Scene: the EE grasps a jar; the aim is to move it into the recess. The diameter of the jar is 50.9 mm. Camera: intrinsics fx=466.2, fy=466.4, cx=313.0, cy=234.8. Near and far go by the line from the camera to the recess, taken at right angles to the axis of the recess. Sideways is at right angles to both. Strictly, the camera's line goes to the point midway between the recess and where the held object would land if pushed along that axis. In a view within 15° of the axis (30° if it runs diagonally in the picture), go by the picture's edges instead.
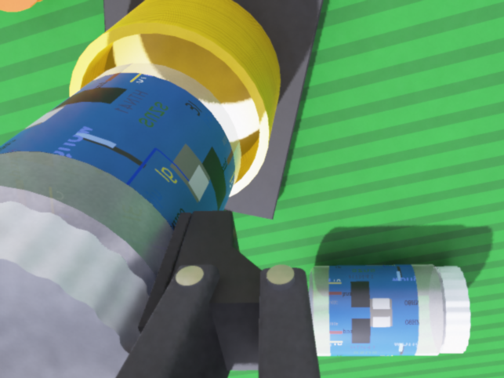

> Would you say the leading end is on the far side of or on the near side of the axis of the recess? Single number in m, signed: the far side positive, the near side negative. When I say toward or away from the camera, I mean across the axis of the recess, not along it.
-0.0016
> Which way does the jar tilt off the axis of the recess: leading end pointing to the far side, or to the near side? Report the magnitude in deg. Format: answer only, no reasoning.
Far side, 1°
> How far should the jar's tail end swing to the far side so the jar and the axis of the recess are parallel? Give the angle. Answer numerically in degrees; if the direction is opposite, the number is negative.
1
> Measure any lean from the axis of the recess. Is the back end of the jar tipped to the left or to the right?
left
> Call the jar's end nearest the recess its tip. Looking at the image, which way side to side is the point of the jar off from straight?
Right
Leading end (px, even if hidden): (162, 143)
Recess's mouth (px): (171, 126)
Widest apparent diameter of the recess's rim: 191 px
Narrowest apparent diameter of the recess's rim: 152 px
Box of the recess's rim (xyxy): [79, 34, 259, 198]
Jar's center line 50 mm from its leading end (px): (88, 237)
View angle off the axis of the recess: 32°
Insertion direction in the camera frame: [0.03, -0.64, 0.77]
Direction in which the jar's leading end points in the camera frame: [0.08, -0.59, 0.80]
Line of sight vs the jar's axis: 33°
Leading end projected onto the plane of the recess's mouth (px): (174, 123)
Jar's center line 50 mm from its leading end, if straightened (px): (102, 247)
